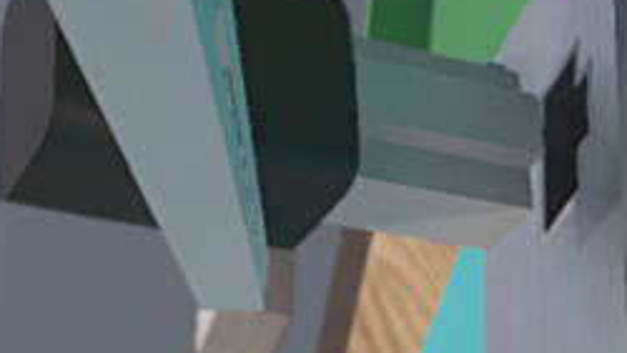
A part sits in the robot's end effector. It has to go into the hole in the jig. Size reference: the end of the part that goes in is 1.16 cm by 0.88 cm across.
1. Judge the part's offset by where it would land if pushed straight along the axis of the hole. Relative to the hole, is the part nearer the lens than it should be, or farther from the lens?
Farther
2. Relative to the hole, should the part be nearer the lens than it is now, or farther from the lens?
Nearer
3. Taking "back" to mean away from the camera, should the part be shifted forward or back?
forward
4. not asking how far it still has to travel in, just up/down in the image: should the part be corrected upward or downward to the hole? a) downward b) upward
b
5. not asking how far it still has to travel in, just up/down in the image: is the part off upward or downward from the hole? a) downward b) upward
a
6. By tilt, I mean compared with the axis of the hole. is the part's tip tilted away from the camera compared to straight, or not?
yes
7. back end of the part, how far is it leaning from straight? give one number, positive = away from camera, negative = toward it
-11.8°
